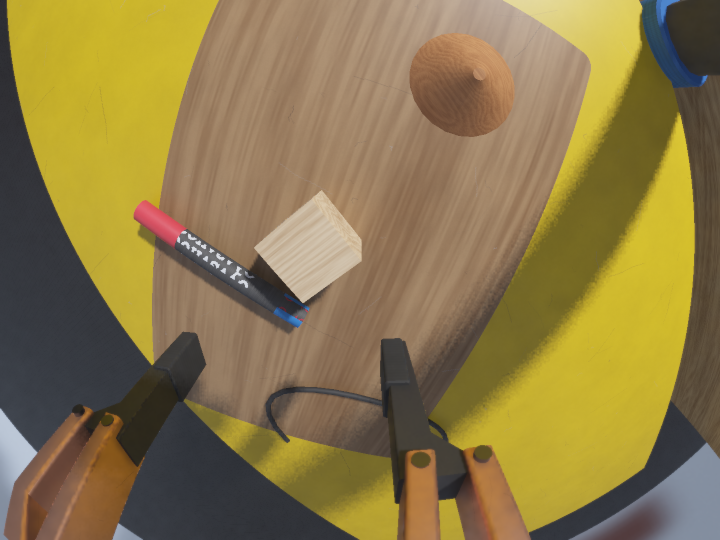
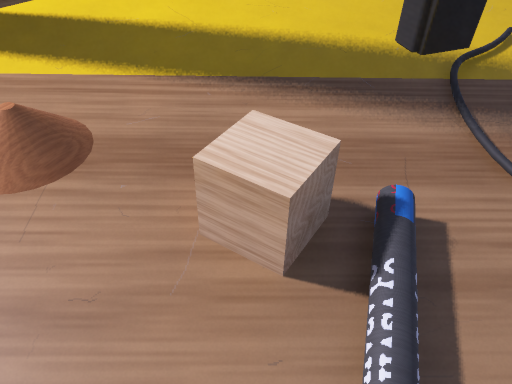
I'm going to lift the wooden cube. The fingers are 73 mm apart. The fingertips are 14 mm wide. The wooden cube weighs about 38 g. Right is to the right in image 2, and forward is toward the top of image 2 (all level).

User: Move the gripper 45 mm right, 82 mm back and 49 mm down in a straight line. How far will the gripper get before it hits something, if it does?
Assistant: All the way
